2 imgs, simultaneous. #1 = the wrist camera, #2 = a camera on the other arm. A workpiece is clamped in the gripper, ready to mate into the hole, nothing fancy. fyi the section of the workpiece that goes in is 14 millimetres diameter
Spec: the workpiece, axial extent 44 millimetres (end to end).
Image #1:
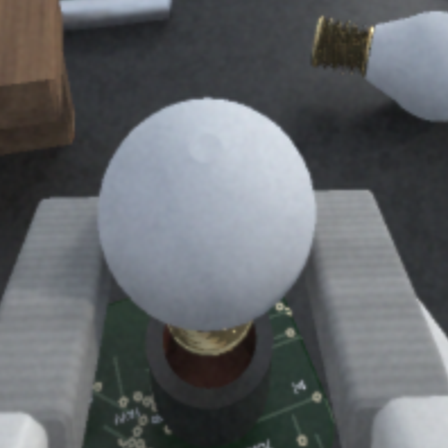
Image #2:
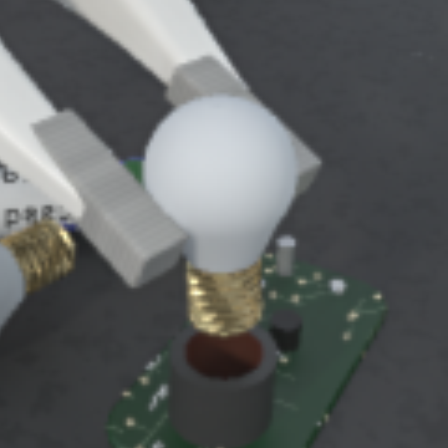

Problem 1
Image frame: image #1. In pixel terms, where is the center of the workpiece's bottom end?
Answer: (208, 308)

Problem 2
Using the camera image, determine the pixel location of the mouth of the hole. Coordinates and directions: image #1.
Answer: (209, 337)

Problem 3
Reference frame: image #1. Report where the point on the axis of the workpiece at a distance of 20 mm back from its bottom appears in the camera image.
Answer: (207, 247)

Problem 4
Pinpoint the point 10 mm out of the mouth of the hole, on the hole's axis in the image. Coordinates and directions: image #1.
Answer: (208, 305)

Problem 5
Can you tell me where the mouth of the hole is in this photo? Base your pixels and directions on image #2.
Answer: (224, 351)

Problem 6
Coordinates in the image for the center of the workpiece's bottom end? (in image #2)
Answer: (225, 314)

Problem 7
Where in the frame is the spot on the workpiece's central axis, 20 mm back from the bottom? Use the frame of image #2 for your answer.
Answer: (222, 222)

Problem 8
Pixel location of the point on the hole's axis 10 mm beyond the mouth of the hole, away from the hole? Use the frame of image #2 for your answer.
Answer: (226, 310)

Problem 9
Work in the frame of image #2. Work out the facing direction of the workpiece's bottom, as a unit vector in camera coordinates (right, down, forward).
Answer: [0.00, 0.91, 0.42]

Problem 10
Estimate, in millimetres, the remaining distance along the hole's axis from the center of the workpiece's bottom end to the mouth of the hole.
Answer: 9.1 mm

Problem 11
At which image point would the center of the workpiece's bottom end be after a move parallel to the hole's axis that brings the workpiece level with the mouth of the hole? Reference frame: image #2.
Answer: (223, 351)

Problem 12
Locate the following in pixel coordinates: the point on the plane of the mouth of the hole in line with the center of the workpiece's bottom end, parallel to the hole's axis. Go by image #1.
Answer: (209, 337)

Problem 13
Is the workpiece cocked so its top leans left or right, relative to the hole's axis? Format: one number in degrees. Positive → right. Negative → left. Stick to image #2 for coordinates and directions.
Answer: -4

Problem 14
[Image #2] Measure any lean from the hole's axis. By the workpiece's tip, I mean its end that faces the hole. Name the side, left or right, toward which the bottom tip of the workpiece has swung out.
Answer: right

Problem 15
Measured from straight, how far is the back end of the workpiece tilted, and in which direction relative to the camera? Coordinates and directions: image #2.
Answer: 3°, away from the camera

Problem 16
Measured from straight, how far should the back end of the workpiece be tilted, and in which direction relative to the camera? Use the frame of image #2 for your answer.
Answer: 3°, toward the camera

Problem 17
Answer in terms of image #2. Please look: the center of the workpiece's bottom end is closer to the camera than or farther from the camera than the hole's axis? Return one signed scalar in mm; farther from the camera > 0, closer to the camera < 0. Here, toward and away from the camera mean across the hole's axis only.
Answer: 0.0

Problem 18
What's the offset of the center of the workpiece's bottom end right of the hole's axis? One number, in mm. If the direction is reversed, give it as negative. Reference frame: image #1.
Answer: 0.0

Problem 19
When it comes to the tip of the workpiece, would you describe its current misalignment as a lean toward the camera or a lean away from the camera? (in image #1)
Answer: Away

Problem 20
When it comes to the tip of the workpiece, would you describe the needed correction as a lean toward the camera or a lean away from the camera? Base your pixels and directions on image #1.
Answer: Toward
